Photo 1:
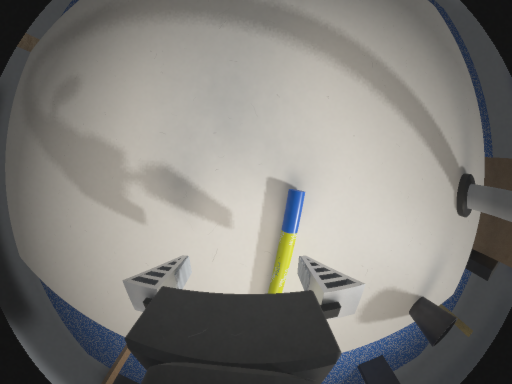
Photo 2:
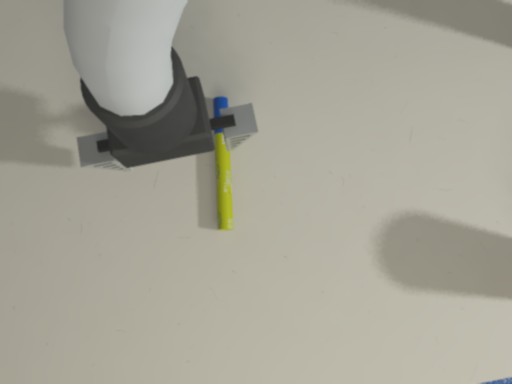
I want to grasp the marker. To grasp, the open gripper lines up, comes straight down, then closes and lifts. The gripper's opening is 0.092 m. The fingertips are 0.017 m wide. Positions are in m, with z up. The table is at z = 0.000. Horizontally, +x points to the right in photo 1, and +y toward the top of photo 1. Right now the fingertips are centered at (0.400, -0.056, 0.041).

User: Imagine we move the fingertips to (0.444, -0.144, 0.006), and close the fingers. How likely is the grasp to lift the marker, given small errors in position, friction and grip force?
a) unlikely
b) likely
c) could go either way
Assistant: a

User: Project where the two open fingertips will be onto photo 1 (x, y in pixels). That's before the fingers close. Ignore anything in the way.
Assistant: (246, 310) and (318, 304)
